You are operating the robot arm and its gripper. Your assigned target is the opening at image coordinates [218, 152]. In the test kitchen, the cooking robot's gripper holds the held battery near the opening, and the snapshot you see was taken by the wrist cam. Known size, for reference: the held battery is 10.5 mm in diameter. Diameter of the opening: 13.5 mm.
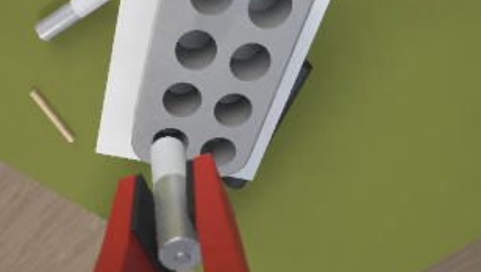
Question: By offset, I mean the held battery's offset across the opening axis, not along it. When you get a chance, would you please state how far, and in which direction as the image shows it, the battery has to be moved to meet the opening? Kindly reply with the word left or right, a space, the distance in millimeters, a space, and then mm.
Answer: right 16.7 mm
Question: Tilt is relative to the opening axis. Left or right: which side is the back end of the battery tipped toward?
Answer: Right
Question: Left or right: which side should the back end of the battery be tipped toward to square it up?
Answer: Left
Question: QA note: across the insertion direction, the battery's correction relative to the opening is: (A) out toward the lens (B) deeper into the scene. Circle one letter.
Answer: B
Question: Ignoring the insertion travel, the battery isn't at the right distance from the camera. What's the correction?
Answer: Move it farther from the camera.
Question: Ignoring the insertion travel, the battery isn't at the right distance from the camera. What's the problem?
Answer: It's too close to the camera.
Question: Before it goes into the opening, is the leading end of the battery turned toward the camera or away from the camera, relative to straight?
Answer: away
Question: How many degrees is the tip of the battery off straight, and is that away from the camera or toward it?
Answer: 2°, away from the camera
